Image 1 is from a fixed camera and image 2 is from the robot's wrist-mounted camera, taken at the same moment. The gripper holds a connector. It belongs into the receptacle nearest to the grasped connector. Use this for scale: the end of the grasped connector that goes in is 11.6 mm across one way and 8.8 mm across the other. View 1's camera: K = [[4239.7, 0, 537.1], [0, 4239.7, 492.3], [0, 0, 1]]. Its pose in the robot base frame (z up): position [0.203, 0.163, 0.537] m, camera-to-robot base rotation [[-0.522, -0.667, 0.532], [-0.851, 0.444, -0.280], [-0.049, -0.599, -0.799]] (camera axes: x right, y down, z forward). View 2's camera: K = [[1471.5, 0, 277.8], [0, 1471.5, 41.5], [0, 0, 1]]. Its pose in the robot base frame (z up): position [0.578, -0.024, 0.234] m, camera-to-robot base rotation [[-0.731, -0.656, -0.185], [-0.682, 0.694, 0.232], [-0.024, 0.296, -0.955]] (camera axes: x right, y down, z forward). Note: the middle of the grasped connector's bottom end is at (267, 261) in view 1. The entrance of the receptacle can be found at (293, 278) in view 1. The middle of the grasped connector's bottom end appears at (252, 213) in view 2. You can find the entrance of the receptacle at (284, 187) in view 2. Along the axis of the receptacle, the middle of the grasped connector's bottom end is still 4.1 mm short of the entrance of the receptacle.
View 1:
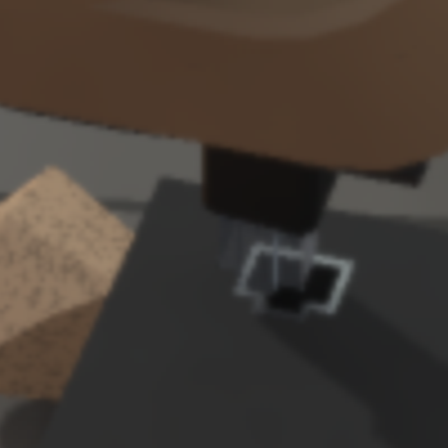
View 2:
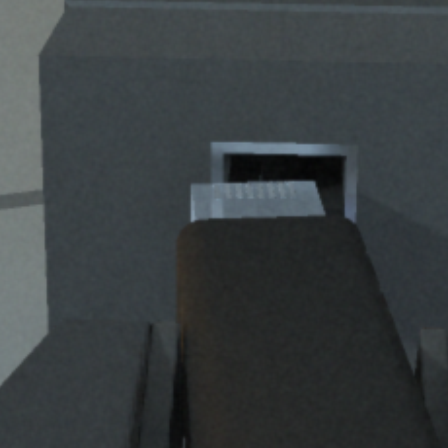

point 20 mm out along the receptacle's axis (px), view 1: (278, 180)
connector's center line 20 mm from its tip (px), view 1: (270, 165)
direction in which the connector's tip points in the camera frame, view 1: [-0.07, 0.57, 0.82]
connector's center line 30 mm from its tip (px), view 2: (287, 374)
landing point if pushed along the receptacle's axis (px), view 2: (254, 196)
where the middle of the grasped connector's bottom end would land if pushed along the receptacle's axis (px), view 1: (270, 280)
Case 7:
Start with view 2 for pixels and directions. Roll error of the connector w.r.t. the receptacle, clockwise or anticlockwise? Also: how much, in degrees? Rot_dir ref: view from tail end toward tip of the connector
0°
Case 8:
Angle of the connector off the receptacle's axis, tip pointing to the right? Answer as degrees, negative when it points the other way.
-7
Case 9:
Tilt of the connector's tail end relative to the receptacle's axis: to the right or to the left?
right
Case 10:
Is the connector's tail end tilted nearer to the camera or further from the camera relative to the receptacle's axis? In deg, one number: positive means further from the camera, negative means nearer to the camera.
-1
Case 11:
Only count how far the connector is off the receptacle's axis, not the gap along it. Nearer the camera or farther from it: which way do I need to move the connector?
Nearer the camera.
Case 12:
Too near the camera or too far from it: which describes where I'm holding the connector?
Too far from it.
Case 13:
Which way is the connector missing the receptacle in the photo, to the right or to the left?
It's missing it to the left.
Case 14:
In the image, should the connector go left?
No
